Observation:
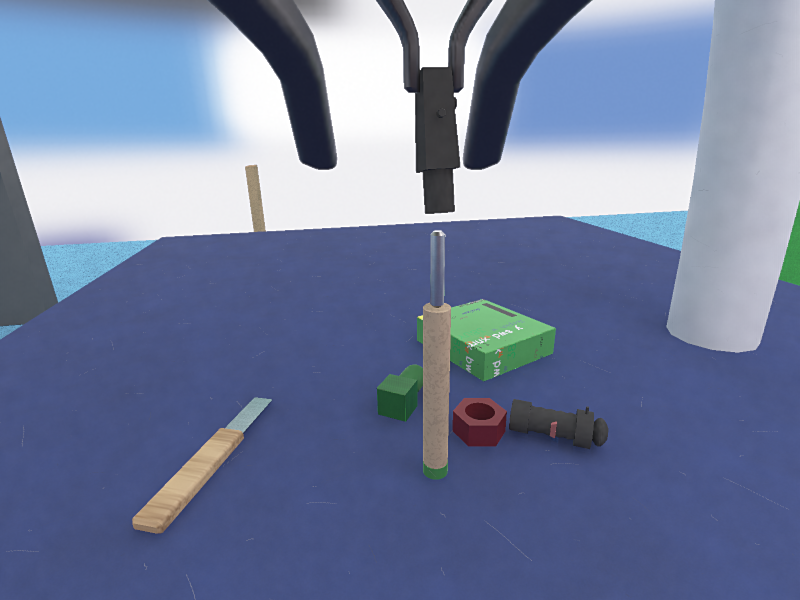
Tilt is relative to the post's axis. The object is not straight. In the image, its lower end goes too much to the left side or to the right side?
right
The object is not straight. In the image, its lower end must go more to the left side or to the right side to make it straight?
left
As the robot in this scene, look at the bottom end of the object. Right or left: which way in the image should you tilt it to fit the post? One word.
left
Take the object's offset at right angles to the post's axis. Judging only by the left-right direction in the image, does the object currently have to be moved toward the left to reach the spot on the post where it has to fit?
Yes
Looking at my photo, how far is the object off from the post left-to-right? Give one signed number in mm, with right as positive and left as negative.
+0.9 mm
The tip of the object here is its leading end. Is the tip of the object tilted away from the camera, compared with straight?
No
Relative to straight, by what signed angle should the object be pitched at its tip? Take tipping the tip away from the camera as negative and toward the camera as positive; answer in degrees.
-8°
